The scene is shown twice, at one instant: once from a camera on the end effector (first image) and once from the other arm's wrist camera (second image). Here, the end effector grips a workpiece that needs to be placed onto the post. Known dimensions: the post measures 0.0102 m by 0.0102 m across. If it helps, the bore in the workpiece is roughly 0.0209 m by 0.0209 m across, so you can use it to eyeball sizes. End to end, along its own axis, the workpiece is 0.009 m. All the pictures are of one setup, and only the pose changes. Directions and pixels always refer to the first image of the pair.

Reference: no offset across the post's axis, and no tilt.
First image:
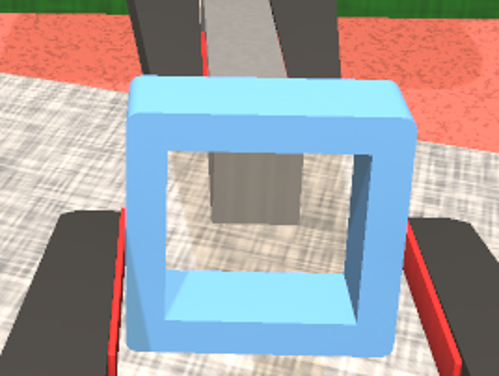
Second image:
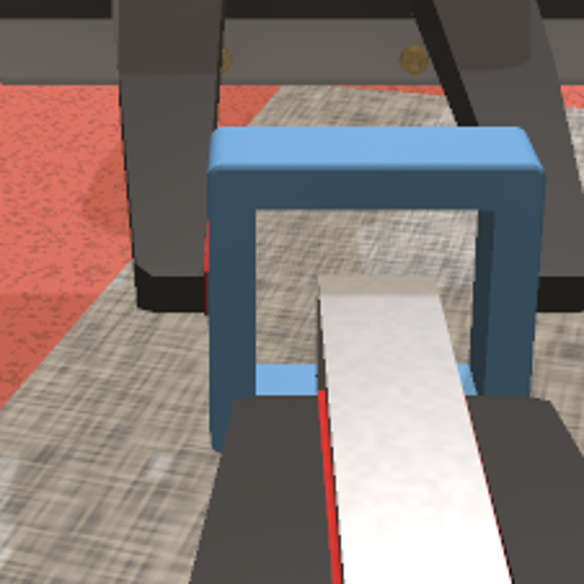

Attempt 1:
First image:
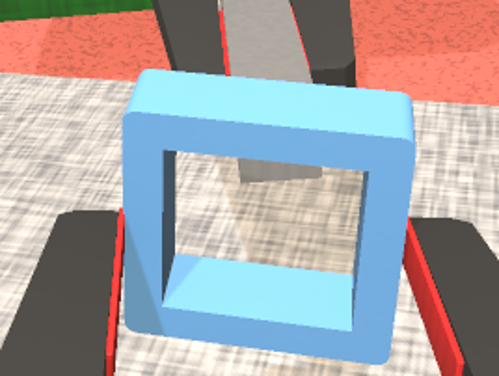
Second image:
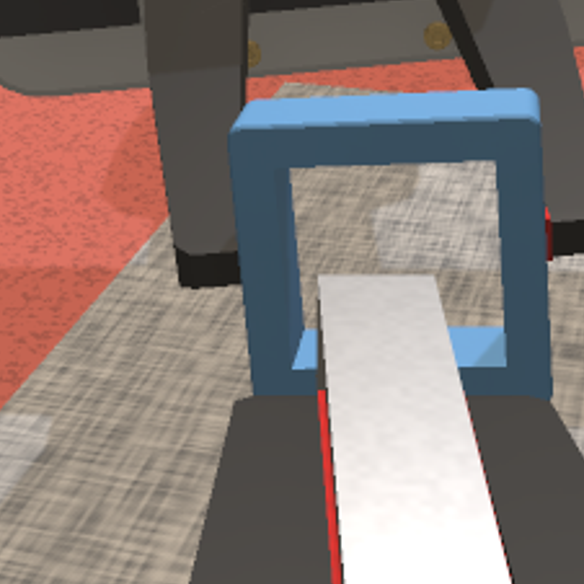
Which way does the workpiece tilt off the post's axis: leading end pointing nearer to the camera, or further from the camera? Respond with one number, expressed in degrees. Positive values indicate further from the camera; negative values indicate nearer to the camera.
-3.3
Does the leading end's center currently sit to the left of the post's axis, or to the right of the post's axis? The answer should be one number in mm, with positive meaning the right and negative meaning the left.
-2.4
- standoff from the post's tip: 10.9 mm

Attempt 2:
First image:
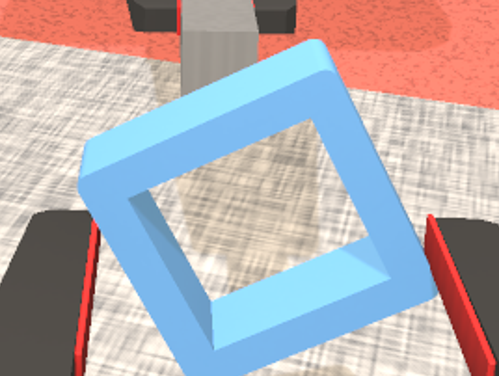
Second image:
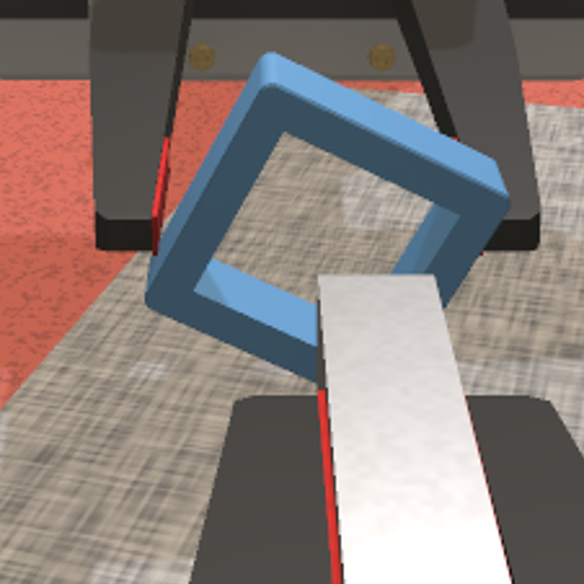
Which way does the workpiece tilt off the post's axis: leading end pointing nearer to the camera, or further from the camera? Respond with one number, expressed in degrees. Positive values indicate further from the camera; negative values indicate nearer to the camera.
1.2
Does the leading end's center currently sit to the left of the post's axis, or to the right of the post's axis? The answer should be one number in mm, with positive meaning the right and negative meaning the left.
2.3
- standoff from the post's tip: 24.7 mm

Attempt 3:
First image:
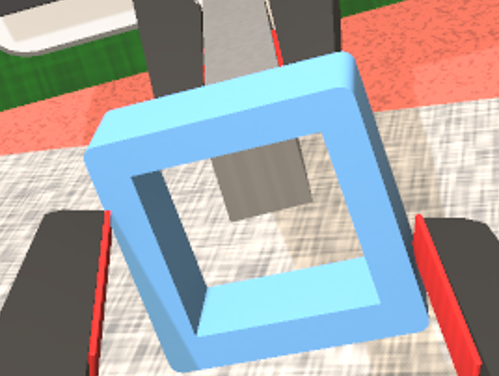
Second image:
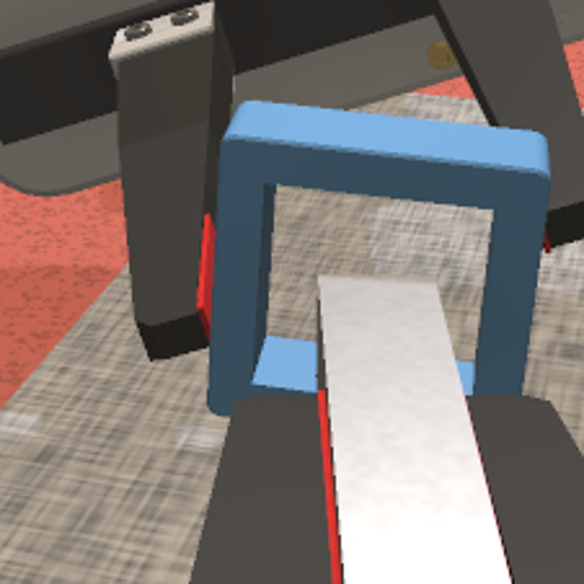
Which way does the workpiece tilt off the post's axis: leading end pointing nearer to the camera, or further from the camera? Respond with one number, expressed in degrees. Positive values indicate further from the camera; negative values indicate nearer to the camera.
-1.5
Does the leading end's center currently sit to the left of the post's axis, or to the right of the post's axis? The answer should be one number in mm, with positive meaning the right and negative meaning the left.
0.0
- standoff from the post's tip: 4.7 mm
